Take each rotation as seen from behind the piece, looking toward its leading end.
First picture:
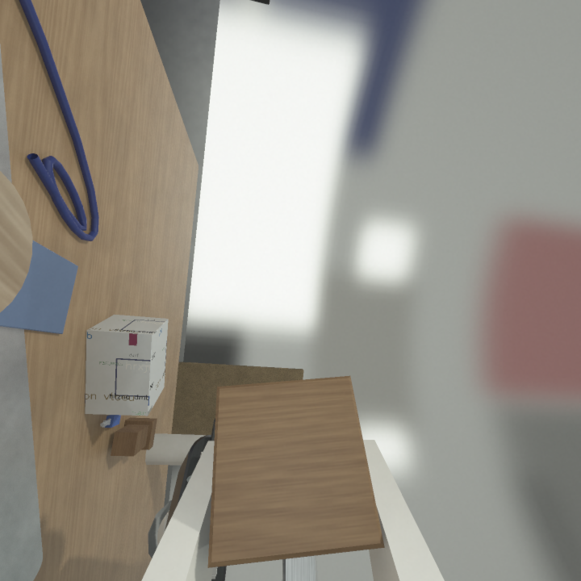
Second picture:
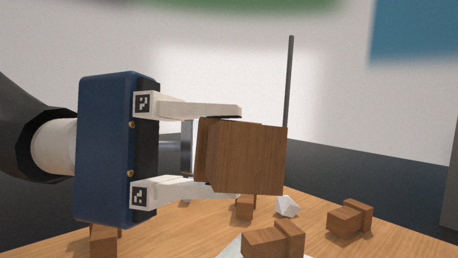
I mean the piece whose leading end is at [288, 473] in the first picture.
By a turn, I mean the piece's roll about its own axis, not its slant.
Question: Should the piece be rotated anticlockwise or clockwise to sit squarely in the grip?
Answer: Clockwise
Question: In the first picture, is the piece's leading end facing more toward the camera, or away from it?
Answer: Away
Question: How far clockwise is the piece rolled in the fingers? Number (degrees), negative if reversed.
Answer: -4
